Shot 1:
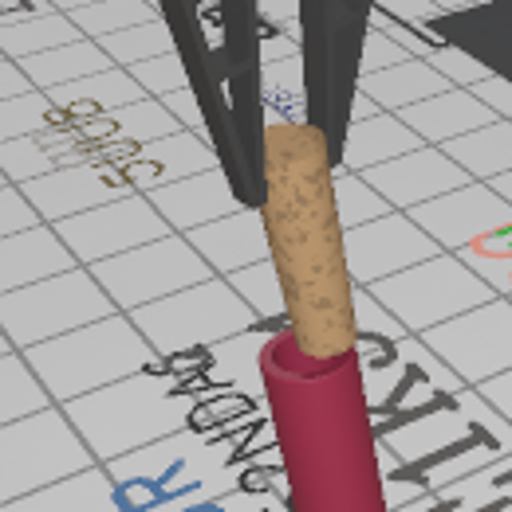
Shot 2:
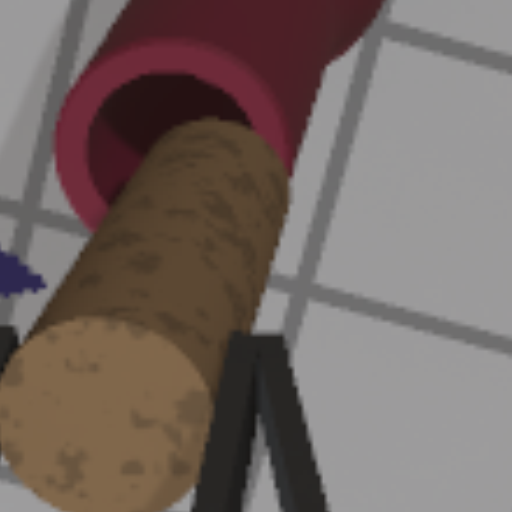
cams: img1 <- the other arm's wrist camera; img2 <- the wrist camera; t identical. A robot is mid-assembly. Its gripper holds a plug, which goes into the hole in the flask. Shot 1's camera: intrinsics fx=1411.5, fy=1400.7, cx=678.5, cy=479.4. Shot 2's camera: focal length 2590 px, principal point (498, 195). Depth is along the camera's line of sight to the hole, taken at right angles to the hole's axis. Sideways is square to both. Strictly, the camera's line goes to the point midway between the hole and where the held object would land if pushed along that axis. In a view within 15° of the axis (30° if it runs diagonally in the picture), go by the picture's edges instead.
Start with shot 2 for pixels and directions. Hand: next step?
Tilt the plug's back end 2° to the near side, pivoting on its tip. Move the plug 3.6 mm left and 0.5 mm to the near side. Then guide it straight in.
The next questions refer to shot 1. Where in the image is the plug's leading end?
(326, 337)
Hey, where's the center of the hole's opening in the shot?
(307, 351)
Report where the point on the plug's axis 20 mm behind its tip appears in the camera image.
(305, 239)
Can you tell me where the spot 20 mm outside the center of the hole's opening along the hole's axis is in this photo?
(285, 250)
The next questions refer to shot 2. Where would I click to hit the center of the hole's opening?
(172, 154)
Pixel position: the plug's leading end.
(214, 191)
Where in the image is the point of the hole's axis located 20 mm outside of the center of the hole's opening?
(126, 252)
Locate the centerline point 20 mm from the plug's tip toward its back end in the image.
(161, 302)
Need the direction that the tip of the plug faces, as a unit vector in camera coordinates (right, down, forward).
[0.05, -0.33, 0.94]
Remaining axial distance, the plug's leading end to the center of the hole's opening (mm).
1.9 mm
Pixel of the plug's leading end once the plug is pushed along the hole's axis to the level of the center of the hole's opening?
(218, 183)
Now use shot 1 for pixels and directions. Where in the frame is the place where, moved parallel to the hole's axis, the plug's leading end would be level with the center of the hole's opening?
(328, 347)
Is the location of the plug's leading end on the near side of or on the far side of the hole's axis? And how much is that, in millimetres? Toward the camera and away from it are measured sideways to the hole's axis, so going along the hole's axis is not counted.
0.2 mm to the far side
